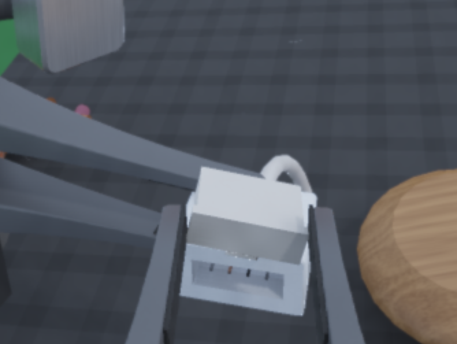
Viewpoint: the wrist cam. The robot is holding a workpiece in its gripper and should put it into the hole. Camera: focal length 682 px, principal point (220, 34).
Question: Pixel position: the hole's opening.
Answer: (236, 279)
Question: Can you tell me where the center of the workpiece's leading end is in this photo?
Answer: (247, 189)
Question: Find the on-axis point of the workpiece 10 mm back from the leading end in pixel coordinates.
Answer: (247, 222)
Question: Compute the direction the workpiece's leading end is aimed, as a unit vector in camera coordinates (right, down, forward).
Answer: [0.05, -0.41, 0.91]
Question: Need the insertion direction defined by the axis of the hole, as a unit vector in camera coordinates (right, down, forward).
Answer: [0.23, -0.44, 0.87]
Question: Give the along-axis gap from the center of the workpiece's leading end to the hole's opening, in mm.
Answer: 2.0 mm
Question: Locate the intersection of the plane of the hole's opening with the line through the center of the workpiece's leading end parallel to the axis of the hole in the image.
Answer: (249, 182)
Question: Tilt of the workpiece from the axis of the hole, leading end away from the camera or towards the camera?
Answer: away
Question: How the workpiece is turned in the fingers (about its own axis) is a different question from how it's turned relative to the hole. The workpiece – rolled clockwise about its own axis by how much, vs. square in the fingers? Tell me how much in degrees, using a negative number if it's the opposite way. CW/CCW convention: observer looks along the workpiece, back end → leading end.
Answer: +12.7
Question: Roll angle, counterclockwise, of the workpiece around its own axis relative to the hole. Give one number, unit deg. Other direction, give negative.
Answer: -12.7
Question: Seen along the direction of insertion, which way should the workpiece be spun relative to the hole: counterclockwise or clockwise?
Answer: It should be spun counterclockwise.
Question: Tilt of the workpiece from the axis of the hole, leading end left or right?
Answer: left
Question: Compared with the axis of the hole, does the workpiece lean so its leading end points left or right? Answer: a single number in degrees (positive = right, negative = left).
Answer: -9.9
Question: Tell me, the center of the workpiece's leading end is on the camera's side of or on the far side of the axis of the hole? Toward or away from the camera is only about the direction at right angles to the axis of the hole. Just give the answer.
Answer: camera's side
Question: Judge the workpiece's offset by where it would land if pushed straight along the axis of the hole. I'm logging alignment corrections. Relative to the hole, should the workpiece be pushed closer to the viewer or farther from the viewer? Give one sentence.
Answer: It should be pushed farther from the viewer.
